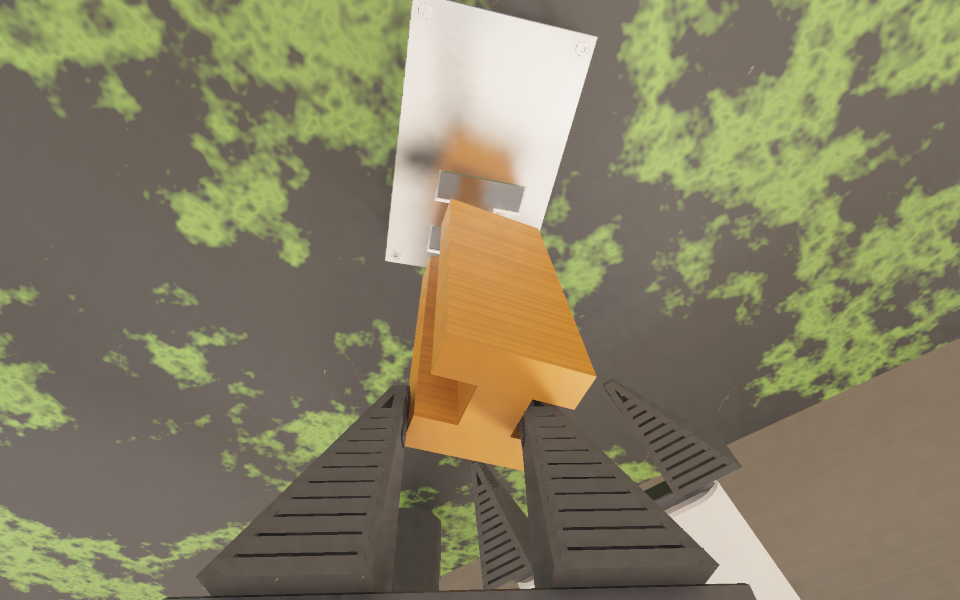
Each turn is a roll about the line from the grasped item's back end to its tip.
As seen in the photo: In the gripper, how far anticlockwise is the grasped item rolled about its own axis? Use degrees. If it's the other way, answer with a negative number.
-20
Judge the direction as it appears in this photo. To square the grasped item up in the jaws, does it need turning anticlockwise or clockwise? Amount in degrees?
anticlockwise, 20 deg
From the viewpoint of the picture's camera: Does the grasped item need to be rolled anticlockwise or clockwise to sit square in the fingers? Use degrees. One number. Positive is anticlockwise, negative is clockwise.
20
